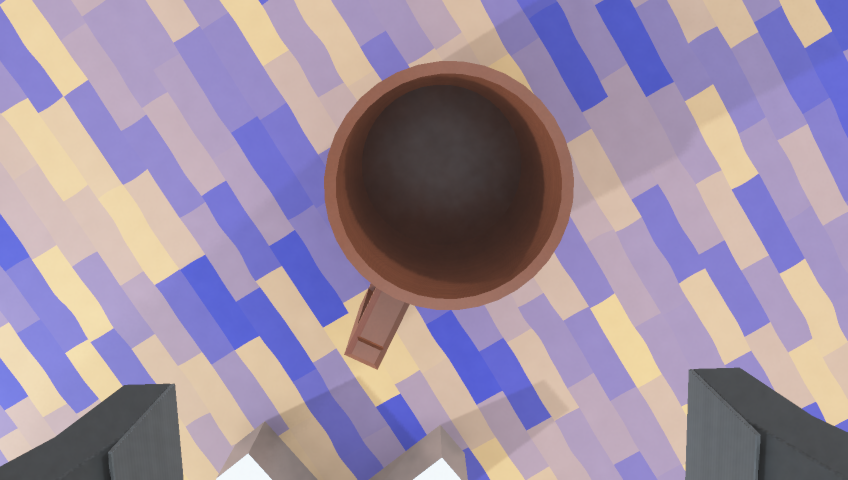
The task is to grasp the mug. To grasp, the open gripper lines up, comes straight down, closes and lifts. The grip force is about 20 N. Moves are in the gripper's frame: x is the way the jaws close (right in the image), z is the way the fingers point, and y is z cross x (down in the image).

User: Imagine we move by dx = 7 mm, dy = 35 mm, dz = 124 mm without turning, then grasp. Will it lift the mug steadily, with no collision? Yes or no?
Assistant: No

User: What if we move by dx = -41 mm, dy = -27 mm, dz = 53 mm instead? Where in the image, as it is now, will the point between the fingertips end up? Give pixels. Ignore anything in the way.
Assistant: [258, 246]

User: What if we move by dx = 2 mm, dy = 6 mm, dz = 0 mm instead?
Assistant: [443, 464]

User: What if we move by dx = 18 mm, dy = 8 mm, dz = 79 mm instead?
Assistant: [494, 344]

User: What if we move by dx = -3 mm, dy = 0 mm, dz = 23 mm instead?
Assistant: [415, 389]
